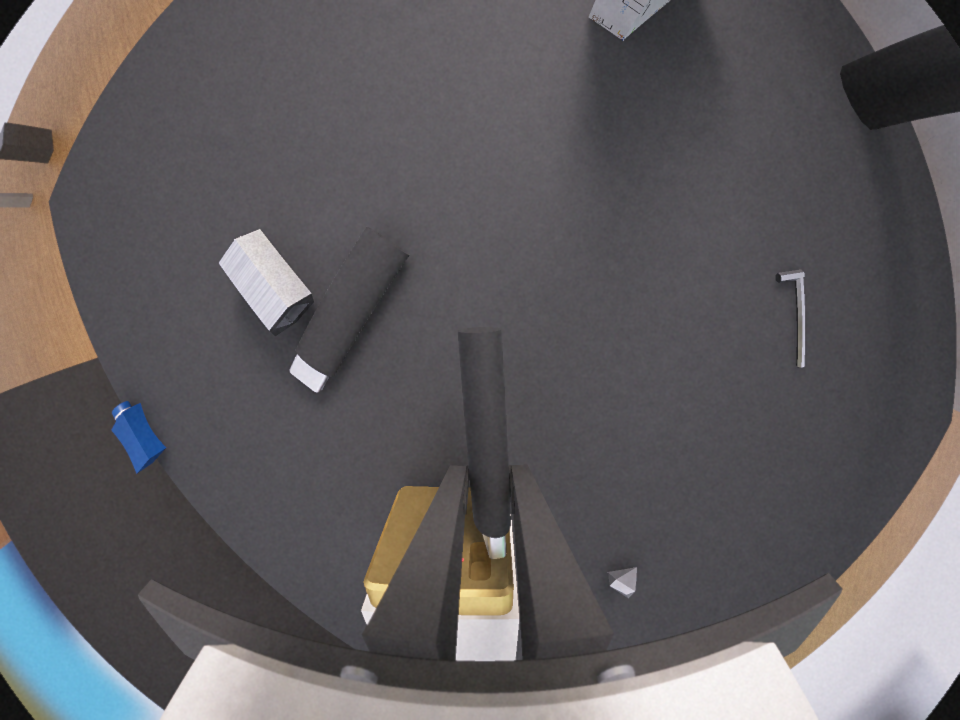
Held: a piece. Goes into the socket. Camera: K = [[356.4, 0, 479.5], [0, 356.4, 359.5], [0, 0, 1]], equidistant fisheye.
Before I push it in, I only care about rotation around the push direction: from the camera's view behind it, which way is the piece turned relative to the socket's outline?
Counterclockwise

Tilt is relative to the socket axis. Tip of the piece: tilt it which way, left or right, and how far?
2.5° to the left

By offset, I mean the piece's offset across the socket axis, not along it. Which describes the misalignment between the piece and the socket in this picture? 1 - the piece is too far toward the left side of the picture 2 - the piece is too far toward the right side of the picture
2

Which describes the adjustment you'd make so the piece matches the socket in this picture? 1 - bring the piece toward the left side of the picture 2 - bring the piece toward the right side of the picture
1

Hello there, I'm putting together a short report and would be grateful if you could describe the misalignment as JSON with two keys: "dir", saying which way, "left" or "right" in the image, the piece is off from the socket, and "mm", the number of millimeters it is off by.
{"dir": "right", "mm": 4.6}

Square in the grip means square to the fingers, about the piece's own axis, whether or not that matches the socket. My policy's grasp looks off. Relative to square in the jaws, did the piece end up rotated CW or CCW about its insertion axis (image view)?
CCW

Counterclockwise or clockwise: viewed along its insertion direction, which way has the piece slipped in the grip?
It has slipped counterclockwise in the grip.

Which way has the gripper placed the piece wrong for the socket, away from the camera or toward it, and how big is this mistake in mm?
Away from the camera, 1.9 mm.

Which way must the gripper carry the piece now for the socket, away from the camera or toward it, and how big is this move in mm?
Toward the camera, 1.9 mm.

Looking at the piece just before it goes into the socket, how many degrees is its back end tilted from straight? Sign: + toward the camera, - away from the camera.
-4.4°

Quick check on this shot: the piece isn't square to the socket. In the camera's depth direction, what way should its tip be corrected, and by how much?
Away from the camera, 4.4°
